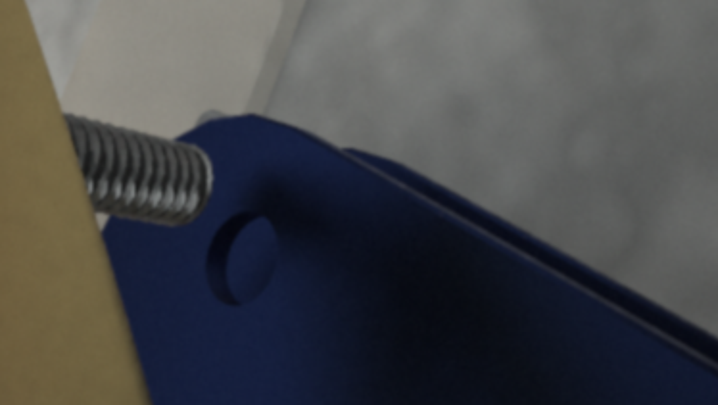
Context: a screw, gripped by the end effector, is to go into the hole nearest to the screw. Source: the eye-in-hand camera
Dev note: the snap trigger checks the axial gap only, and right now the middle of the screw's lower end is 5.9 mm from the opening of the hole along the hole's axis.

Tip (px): [185, 186]
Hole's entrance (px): [240, 258]
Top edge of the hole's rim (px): [253, 211]
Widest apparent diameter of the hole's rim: 97 px
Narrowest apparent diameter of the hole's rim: 69 px
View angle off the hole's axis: 42 degrees
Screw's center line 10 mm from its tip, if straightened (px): [106, 164]
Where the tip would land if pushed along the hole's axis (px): [227, 197]
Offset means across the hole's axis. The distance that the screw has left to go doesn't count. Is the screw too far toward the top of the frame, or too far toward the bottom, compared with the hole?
Too far toward the top
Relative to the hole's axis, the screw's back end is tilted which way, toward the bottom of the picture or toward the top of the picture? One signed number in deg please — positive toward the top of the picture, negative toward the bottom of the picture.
-2
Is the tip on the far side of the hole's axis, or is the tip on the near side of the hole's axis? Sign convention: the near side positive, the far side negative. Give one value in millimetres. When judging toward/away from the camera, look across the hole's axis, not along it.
-3.9
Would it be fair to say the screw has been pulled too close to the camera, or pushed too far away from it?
pushed
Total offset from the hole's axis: 6.8 mm
